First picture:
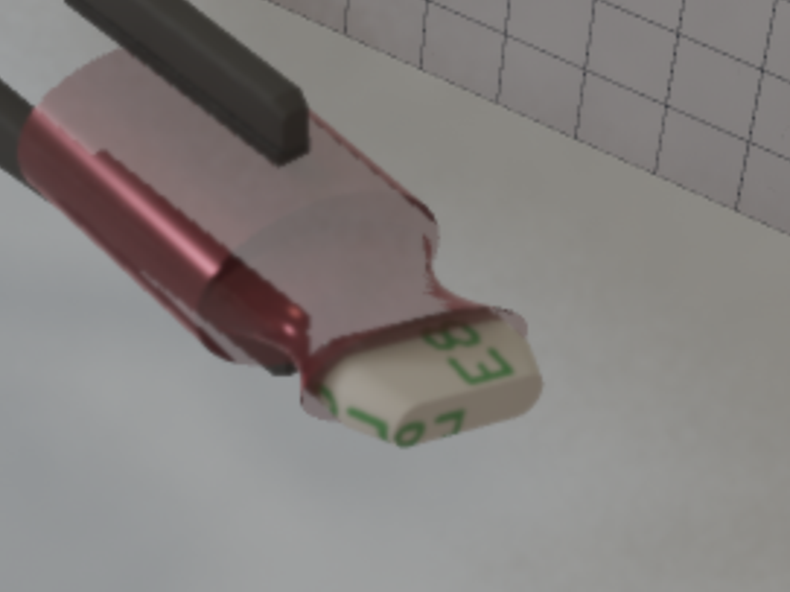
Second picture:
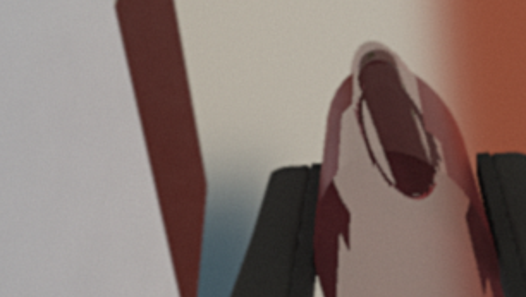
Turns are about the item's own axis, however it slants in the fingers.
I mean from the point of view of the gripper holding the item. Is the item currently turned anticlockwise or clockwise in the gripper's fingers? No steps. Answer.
anticlockwise

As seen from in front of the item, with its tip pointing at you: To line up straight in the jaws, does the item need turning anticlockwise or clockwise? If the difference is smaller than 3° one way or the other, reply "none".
anticlockwise

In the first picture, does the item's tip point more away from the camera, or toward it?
toward
